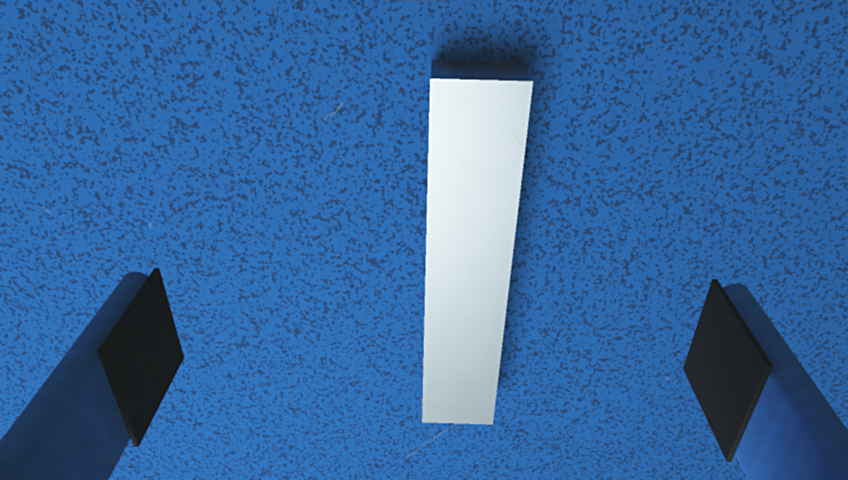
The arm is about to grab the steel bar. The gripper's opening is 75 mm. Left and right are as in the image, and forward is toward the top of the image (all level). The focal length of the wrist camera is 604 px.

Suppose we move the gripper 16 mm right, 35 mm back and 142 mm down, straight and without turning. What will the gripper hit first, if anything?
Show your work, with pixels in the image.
Path of the gripper's tip: (432, 320) to (478, 146)
Height above the table: 150 mm to 8 mm
Nothing is in the way.
Answer: Nothing

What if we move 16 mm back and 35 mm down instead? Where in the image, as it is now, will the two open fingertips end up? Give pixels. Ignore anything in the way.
(253, 264) and (616, 271)

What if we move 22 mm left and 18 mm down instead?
(86, 243) and (526, 251)

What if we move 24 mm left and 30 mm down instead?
(108, 209) and (510, 216)

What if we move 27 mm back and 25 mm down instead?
(248, 339) and (620, 347)

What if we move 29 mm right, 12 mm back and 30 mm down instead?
(393, 263) and (779, 271)

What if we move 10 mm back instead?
(187, 365) and (680, 376)

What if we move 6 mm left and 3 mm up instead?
(118, 329) and (657, 340)

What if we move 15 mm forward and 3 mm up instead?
(139, 237) and (732, 248)
